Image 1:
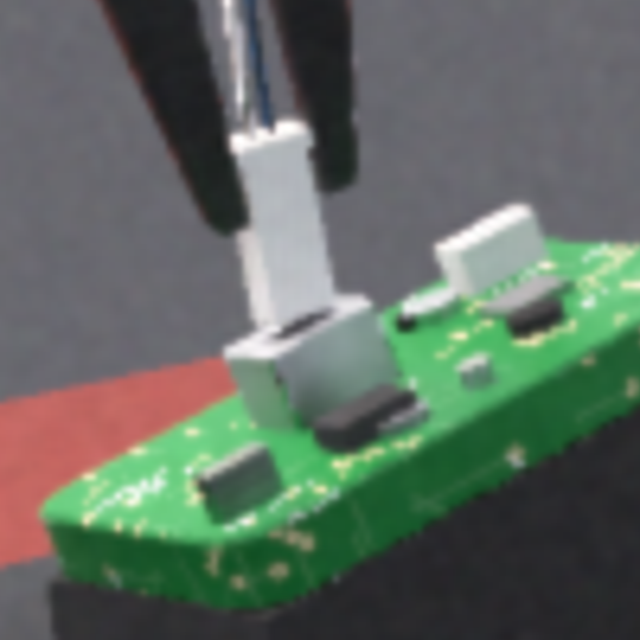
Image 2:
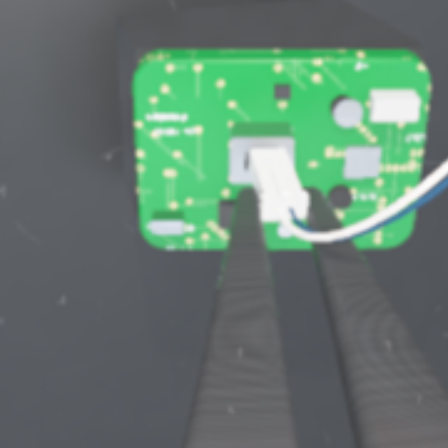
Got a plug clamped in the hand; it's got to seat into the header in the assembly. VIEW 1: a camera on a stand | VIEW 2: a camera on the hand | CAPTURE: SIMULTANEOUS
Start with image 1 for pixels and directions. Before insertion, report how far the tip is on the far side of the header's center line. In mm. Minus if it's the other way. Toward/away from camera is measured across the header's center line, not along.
2
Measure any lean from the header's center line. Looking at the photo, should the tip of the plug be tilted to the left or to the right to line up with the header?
To the right.
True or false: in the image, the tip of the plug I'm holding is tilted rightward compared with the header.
False
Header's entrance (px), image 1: x=298, y=326
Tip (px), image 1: x=296, y=314
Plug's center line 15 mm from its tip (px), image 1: x=270, y=182
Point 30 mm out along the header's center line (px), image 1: x=195, y=73
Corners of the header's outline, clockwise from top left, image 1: x=257, y=341, x=316, y=309, x=338, y=311, x=279, y=344
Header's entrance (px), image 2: x=261, y=161
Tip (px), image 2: x=266, y=157
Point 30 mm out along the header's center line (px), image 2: x=266, y=229
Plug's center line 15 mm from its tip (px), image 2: x=279, y=194
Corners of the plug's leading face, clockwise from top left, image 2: x=250, y=149, x=284, y=147, x=282, y=165, x=249, y=167
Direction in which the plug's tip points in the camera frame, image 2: [-0.07, -0.42, 0.91]
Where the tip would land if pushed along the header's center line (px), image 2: x=266, y=155
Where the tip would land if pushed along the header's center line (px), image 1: x=299, y=322
